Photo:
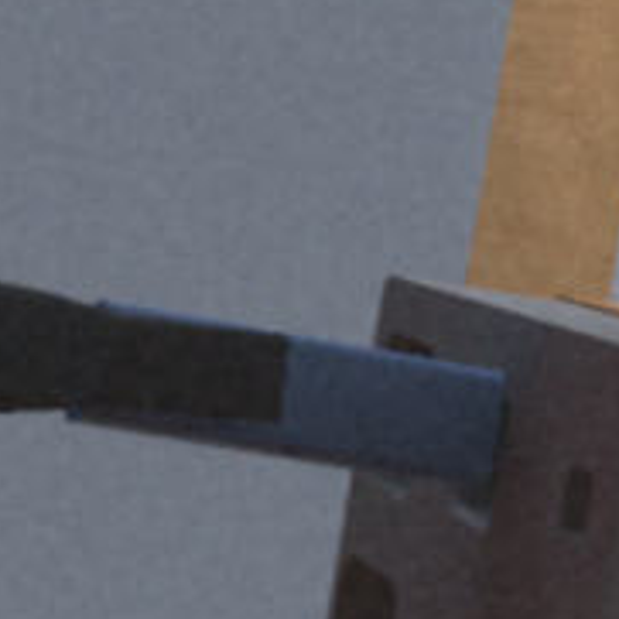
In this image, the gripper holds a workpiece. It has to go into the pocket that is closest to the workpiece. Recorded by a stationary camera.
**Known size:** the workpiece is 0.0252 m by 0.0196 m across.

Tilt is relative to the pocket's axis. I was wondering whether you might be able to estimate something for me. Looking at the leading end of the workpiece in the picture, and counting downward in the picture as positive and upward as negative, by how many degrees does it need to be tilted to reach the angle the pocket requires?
-2.4°
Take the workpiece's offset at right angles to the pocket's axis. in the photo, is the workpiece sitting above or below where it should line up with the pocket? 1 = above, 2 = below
1
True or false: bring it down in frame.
True
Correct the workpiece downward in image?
Yes
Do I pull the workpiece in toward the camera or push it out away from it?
Push it out away from the camera, 12.3 mm.
